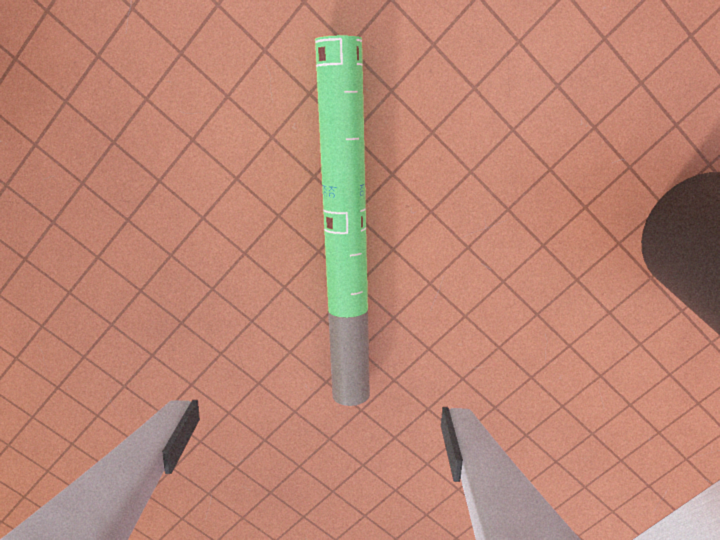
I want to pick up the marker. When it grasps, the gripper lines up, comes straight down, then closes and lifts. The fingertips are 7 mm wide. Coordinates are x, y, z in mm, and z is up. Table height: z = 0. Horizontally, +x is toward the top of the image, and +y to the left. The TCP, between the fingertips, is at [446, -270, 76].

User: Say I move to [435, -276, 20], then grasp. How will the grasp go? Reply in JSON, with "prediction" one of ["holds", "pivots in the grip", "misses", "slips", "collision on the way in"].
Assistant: {"prediction": "misses"}
